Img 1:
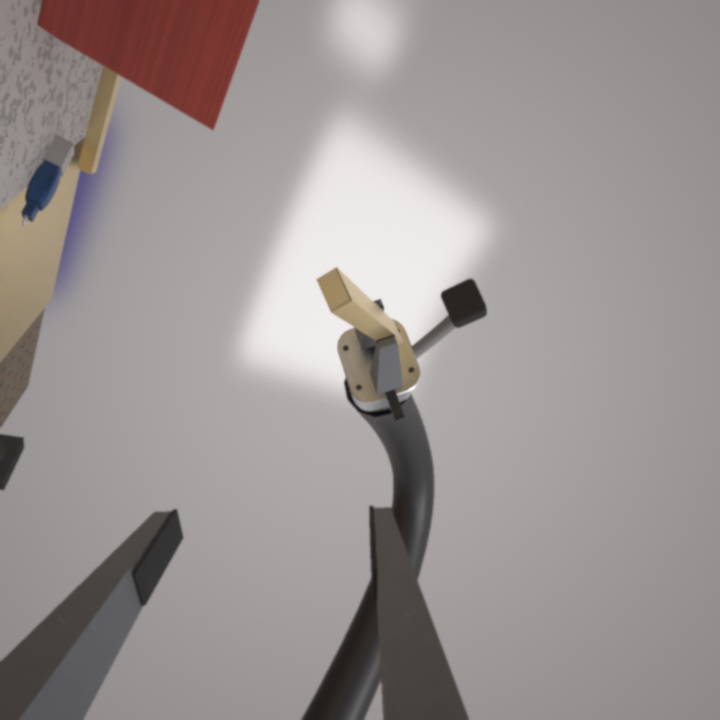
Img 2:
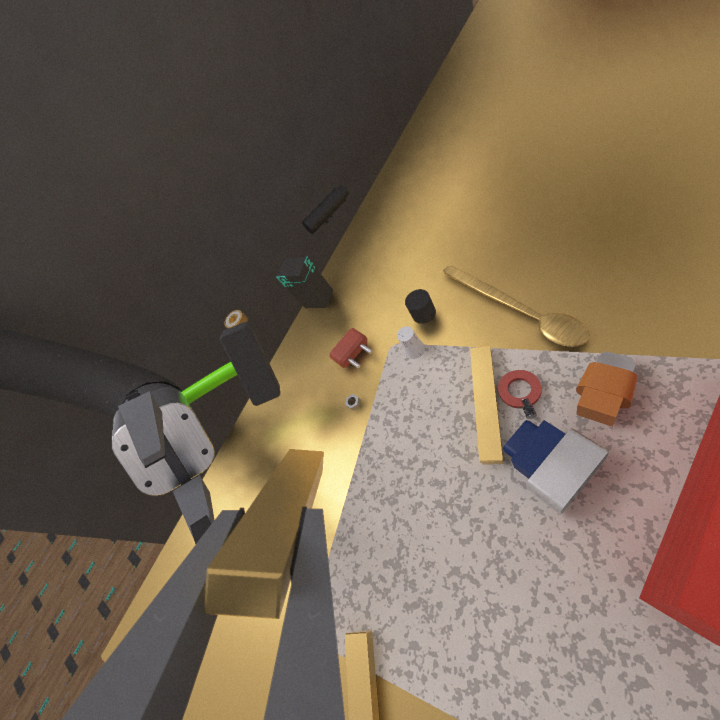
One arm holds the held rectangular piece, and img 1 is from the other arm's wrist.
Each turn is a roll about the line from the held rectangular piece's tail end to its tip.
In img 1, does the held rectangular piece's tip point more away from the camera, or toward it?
toward
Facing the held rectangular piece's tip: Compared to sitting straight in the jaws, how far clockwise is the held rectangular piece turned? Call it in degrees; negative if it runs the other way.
-5
